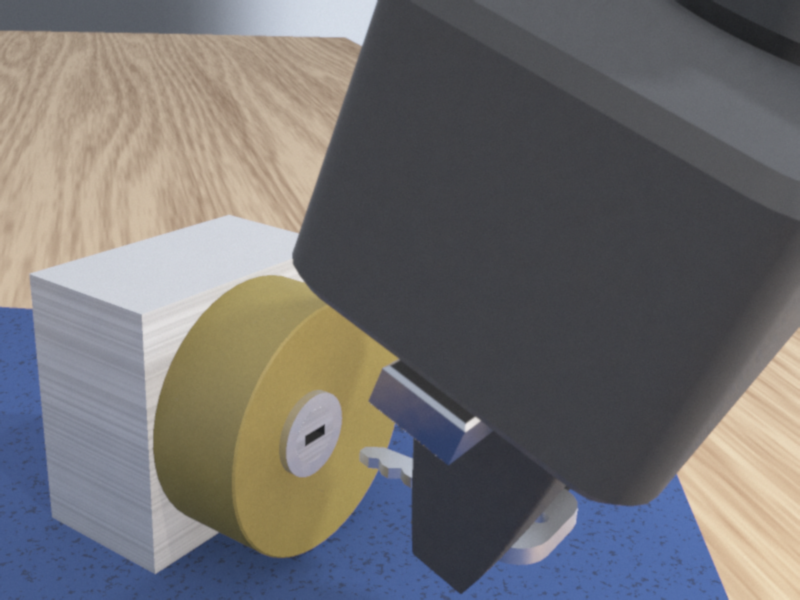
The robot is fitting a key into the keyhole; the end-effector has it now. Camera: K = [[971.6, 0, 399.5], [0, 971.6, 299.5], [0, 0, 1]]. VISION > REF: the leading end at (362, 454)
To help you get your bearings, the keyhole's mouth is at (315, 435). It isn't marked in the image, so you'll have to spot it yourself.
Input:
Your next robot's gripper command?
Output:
It's lined up and straight, so guide it straight in.
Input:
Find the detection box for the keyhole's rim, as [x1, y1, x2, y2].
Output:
[304, 423, 325, 446]
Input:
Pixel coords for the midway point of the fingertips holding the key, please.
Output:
(488, 527)
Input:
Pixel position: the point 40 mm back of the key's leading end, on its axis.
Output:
(534, 523)
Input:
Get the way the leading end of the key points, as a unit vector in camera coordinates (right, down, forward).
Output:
[-0.82, -0.24, 0.51]
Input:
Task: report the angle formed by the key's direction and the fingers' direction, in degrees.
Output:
69.7°
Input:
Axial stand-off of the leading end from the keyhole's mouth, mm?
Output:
12.6 mm
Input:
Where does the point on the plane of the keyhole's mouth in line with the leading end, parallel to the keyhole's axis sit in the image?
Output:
(315, 435)
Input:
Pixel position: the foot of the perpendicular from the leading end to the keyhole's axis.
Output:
(362, 454)
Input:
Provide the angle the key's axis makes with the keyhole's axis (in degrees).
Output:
0.3°
